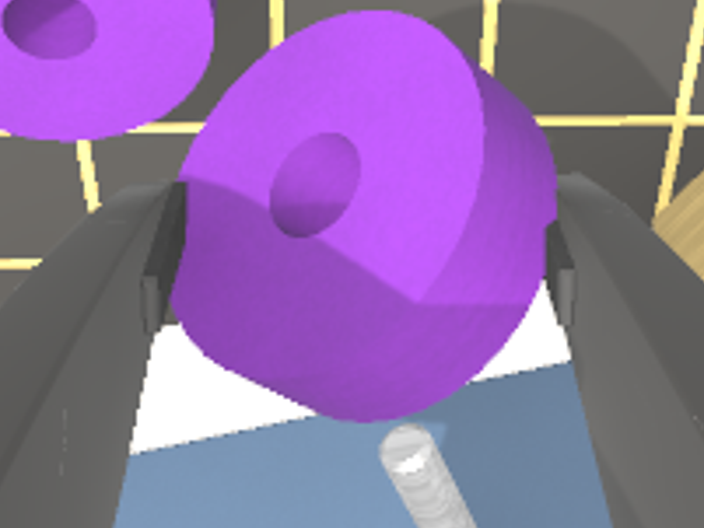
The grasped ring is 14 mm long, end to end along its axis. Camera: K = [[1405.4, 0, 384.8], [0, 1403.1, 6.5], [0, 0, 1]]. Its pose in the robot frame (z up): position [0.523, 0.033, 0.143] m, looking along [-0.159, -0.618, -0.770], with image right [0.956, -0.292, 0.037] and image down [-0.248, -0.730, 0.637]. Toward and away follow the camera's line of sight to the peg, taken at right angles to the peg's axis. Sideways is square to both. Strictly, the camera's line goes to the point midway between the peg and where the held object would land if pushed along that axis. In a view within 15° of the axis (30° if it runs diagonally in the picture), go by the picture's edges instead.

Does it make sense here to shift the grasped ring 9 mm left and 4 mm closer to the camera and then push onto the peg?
No. Tilt the grasped ring's back end 21 deg right and 5 deg farther from the camera, pivoting on its leading end. Then make that move, and guide it straight on.
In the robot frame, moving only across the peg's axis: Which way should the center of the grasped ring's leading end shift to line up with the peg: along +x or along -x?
-x
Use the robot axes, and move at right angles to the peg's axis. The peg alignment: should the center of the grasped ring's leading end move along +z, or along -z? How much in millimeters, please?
7 mm +z
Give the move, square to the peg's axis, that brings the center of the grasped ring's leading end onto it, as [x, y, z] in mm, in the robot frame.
[-7.3, 0.0, 6.7]
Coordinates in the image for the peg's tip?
[403, 443]
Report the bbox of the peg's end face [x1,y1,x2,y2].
[384, 426, 422, 461]
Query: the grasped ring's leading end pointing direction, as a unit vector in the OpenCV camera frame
[0.57, 0.48, 0.67]
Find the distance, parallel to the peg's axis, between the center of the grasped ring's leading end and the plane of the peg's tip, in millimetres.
26 mm
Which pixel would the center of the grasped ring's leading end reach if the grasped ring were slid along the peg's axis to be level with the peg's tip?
[461, 380]
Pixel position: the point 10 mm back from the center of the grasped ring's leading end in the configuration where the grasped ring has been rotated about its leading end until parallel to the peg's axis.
[367, 175]
